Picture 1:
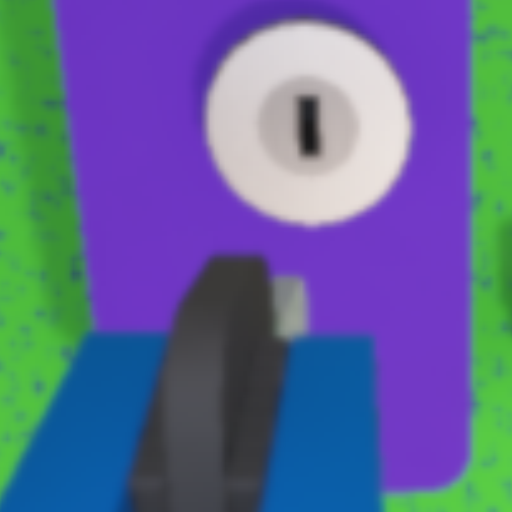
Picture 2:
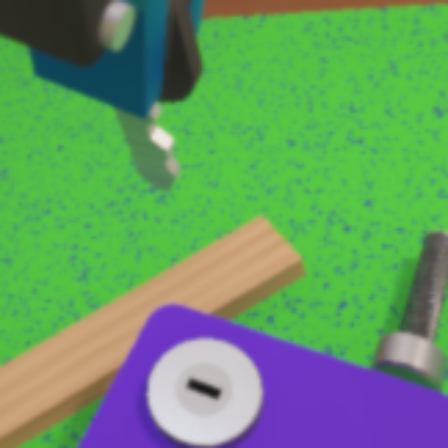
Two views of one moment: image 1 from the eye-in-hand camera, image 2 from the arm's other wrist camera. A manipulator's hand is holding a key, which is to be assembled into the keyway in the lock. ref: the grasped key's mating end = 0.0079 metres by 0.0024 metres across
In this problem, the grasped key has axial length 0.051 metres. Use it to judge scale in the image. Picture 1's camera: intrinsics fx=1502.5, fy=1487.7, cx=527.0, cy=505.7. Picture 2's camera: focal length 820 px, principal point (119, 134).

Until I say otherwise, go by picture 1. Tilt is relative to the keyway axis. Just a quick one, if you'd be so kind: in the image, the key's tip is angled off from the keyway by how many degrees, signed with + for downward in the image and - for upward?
+4°

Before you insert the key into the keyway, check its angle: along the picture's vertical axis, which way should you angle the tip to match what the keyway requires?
Up

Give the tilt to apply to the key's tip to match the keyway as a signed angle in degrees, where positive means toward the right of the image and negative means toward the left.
-5°

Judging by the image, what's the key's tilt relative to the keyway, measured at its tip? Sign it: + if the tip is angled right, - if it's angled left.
5°

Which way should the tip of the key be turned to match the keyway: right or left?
Left
